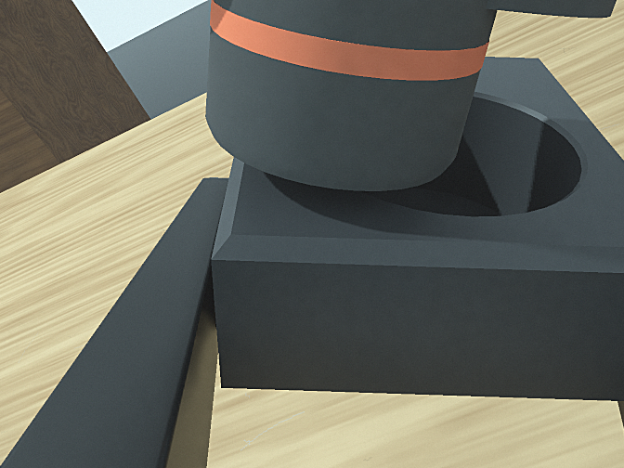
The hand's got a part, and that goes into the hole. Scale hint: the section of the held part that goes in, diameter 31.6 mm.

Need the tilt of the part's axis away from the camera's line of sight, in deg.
69 degrees
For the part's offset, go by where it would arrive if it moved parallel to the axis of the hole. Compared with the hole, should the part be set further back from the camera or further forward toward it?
Further back
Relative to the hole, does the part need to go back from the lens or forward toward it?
Back from the lens, 7.7 mm.
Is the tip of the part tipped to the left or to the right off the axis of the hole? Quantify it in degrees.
Left, 5 degrees
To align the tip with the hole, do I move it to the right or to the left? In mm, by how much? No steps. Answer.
Right, 14.8 mm
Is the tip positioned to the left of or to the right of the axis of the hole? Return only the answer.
Left
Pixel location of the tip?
[329, 137]
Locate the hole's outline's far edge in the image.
[441, 88]
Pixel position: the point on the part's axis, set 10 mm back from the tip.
[342, 58]
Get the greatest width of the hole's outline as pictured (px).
272 px
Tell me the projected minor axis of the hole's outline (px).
122 px
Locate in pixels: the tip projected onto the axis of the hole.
[446, 122]
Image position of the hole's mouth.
[443, 139]
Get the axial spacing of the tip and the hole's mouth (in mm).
2.5 mm
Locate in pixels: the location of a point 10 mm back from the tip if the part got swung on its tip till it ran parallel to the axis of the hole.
[334, 60]
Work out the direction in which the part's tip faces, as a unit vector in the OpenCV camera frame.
[-0.13, 0.86, 0.50]
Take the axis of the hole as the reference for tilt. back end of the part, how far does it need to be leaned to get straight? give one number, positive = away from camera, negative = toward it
-7°
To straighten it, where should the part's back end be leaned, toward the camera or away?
It should be leaned toward the camera.
